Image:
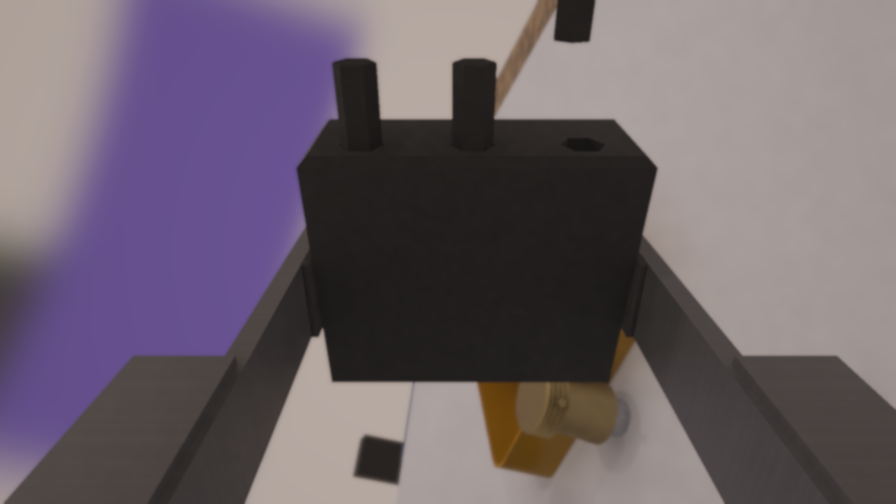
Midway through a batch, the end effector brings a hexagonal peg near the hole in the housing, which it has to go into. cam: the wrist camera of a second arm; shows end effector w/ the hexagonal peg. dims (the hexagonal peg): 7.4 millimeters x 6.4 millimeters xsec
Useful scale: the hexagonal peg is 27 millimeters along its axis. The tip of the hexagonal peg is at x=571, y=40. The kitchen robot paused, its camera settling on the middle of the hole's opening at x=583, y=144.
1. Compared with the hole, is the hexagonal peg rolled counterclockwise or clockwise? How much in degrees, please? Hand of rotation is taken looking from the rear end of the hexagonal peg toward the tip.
20.3° counterclockwise
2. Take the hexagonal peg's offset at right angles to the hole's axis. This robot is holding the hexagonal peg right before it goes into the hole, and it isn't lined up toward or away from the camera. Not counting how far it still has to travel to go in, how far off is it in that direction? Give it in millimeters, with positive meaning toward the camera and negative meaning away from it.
-11.1 mm
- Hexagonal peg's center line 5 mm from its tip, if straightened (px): x=574, y=10
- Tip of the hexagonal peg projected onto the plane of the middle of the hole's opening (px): x=561, y=123
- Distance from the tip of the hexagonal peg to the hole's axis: 12.0 mm
